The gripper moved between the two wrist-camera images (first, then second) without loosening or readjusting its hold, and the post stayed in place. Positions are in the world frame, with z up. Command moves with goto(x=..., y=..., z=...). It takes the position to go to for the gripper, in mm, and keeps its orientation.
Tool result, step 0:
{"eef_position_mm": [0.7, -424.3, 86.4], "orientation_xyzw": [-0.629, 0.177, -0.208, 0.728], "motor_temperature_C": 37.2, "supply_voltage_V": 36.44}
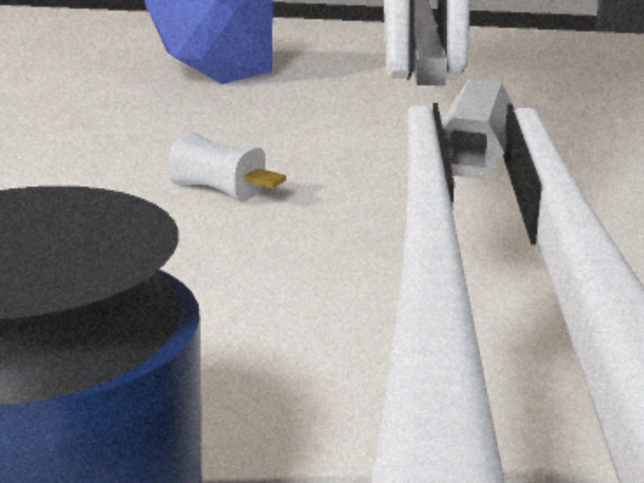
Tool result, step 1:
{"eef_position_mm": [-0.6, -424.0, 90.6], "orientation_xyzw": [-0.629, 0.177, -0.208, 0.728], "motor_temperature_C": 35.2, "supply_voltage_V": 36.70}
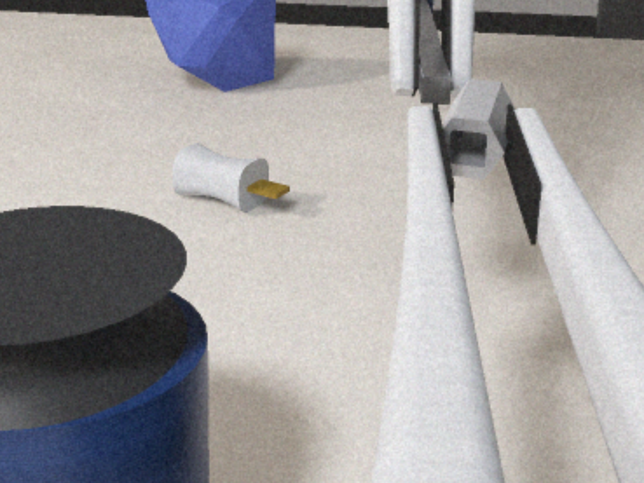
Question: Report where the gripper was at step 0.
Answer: [0.7, -424.3, 86.4]
